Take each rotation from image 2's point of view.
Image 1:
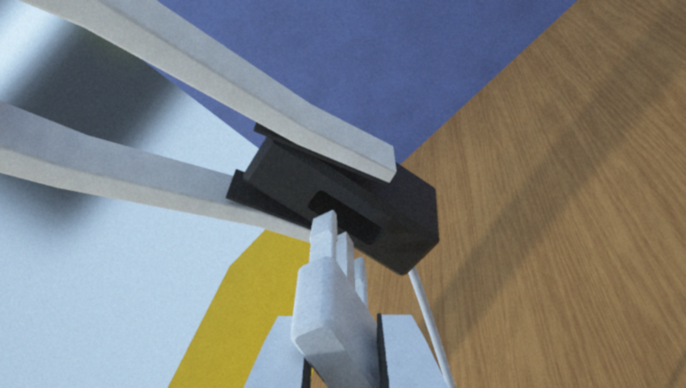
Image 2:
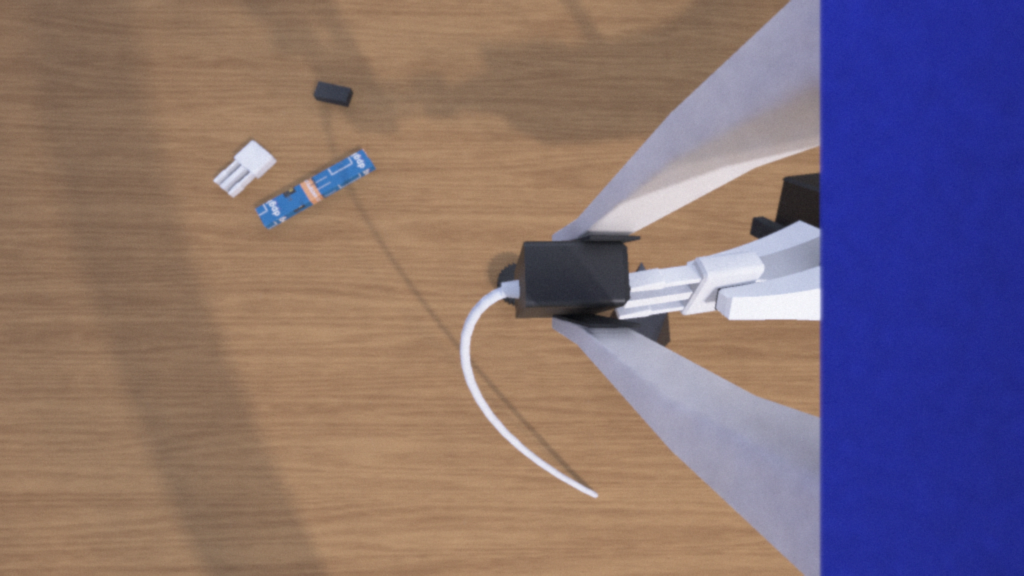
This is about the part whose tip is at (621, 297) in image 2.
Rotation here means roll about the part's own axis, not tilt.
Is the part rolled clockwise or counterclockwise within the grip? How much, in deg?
27.2° clockwise
